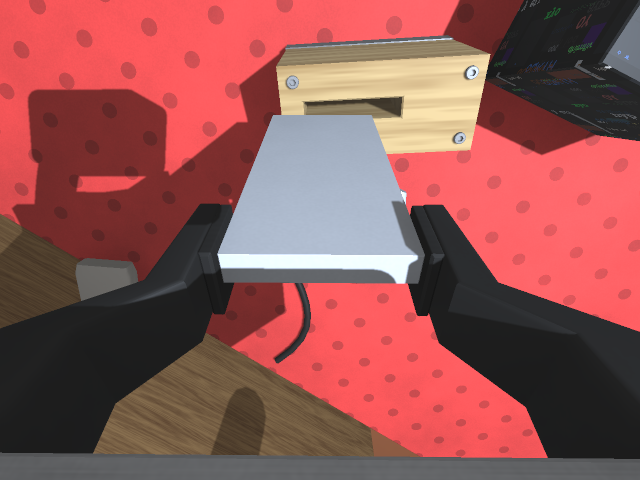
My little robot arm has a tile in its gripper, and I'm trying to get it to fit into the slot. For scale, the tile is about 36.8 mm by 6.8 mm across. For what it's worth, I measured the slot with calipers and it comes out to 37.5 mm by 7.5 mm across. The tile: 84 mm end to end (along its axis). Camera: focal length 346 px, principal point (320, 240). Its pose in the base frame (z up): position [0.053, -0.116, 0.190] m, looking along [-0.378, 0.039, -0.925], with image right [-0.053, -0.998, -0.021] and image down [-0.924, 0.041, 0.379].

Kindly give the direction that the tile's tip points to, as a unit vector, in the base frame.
[0.24, 0.00, -0.97]
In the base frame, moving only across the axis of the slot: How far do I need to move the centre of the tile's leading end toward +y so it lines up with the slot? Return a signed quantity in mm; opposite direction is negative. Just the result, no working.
-11.8
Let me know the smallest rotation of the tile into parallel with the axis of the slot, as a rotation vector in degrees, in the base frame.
[0, 0, 0]
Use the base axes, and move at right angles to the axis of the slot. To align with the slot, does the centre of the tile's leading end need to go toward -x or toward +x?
+x
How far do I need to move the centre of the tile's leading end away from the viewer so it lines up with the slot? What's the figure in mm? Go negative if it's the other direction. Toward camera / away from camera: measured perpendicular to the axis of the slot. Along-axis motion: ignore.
-2.1
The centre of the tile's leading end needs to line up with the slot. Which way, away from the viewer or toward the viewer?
toward
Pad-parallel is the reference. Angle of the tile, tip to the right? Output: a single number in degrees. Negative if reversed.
0
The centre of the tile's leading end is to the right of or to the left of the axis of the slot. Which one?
left
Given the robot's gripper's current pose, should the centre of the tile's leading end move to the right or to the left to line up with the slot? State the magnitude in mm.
12.0 mm right
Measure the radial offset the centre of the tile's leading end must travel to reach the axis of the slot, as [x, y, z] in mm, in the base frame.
[3.0, -11.8, 0.7]
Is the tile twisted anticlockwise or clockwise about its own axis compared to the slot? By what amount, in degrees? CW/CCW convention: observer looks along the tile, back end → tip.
3° clockwise
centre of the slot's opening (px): (352, 110)
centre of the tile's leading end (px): (322, 124)
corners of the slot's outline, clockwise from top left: (303, 102), (402, 97), (400, 117), (304, 122)
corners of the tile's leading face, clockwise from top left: (273, 114), (371, 115), (370, 133), (274, 132)
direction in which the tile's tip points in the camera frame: [0.01, -0.59, 0.81]
